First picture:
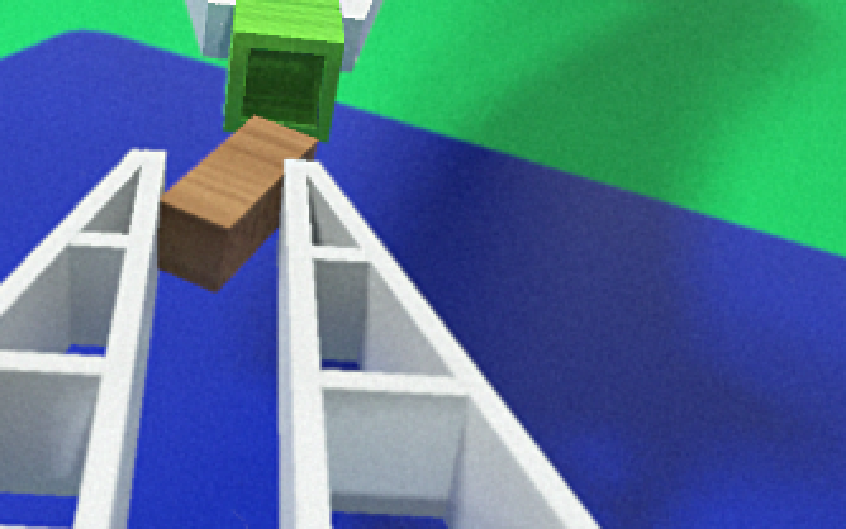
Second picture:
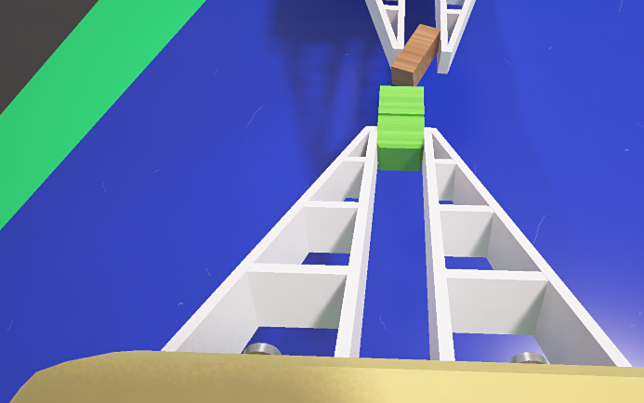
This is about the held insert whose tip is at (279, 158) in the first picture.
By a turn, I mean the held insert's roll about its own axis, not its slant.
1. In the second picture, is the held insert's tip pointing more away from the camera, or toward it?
Toward

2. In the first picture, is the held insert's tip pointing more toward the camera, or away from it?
Away

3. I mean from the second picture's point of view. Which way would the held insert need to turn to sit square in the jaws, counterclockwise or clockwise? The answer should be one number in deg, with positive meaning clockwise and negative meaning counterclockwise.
7

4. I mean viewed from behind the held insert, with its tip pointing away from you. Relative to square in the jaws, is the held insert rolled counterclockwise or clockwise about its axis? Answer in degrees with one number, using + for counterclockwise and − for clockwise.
-7
